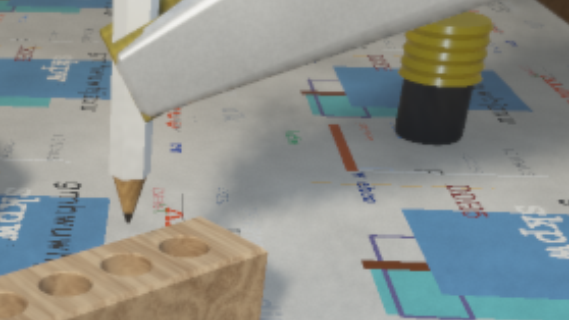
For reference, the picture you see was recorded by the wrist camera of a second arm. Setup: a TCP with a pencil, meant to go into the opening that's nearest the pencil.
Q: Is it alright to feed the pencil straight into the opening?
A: Yes. It's lined up and straight, so slide it straight in.
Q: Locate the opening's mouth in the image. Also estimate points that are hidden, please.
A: [126, 264]
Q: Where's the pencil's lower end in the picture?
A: [128, 222]
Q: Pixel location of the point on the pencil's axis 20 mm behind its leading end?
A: [130, 145]
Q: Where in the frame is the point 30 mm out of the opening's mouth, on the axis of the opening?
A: [130, 150]
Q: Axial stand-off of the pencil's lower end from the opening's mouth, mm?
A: 11.4 mm
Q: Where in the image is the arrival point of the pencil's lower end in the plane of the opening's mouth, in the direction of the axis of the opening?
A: [126, 264]
